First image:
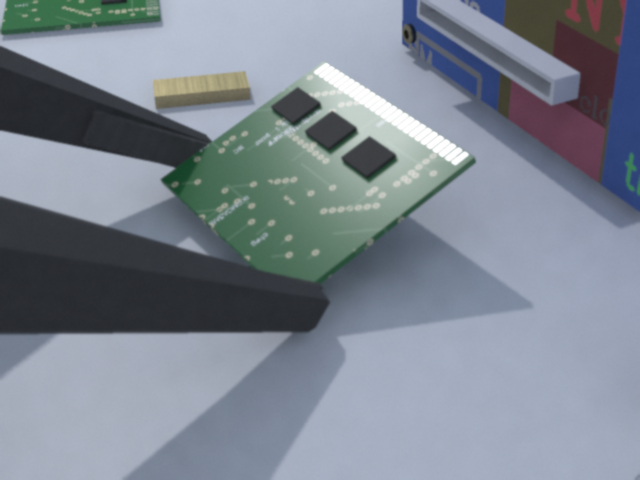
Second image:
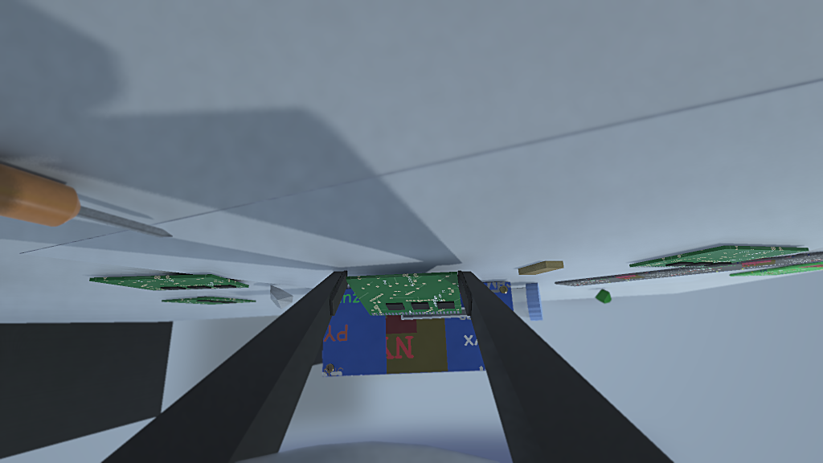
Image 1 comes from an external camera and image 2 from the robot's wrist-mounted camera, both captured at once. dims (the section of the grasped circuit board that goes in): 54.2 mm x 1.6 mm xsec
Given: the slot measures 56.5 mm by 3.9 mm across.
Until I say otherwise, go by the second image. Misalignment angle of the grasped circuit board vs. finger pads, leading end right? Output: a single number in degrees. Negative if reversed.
9

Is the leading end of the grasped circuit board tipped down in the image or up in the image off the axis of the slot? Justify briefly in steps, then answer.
Leading end at [415, 313]
30 mm back along its center line: [406, 291]
If it were straight, that would be at [413, 311]
The difference has a component of 20.5 px up in the image
At about 2.0 px/mm, that's 20.5 / 2.0 = 10.2 mm
Its tail end leans asin(10.2 / 30) = 20° that way, so its leading end points down in the image
Answer: down

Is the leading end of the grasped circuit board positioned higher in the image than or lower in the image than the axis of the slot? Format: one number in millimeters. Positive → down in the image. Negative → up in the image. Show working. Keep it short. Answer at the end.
Leading end at [415, 313], slot at [444, 313]
Gap along the axis ≈ 34.6 mm
Pushed straight in, it lands at [416, 314]
Its miss has a component of 1.6 px down in the image
Scale that way ≈ 1.5 px/mm
Offset = 1.6 / 1.5 = 1.1 mm
Answer: 1.1

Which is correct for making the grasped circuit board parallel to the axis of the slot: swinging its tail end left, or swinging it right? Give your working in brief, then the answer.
Leading end at [415, 313]
30 mm back along its center line: [406, 291]
If it were straight, that would be at [413, 311]
The difference has a component of 7.4 px left
At about 1.96 px/mm, that's 7.4 / 1.96 = 3.8 mm
Its tail end leans asin(3.8 / 30) = 7° that way, so its leading end points right
Answer: right

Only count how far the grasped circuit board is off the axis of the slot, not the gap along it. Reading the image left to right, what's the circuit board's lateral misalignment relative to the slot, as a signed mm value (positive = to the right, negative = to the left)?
-18.6 mm

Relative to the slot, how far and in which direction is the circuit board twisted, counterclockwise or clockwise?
It's twisted 2° clockwise.
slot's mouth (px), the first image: [479, 45]
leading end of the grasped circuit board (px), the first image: [394, 107]
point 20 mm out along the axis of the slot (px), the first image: [408, 63]
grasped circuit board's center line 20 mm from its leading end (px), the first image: [324, 160]
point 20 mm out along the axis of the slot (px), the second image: [445, 312]
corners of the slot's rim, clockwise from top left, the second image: [402, 311], [485, 308], [485, 314], [402, 317]
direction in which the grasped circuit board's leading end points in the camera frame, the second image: [0.16, 0.57, 0.81]
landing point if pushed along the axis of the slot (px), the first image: [525, 73]

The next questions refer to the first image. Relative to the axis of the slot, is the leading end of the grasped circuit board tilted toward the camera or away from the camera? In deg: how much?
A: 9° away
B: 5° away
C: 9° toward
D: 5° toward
D
